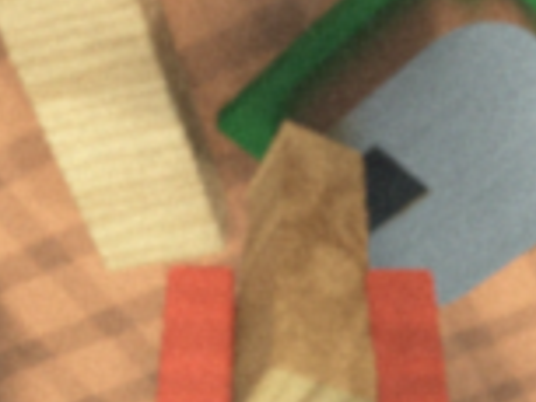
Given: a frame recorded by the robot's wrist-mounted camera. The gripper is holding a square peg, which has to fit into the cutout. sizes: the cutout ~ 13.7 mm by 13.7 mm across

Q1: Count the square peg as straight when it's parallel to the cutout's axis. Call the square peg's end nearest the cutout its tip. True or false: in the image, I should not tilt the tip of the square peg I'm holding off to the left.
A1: False
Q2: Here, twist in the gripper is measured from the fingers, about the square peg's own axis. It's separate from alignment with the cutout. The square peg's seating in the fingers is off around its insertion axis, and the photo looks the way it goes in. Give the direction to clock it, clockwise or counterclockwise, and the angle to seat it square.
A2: counterclockwise, 24°
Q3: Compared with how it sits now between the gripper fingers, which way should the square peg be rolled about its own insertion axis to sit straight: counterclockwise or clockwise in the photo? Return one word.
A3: counterclockwise
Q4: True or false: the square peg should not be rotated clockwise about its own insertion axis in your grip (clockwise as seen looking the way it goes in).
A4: True
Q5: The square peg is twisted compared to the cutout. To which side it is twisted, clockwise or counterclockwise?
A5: Counterclockwise
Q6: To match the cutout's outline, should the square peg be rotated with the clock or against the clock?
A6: with
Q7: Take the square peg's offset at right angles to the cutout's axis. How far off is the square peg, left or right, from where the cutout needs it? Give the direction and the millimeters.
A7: 10.8 mm left
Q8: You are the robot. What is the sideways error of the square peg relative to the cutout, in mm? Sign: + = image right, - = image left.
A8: -10.8 mm
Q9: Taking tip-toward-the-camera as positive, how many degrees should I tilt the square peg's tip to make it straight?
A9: 3 degrees
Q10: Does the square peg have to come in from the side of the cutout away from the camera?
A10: No
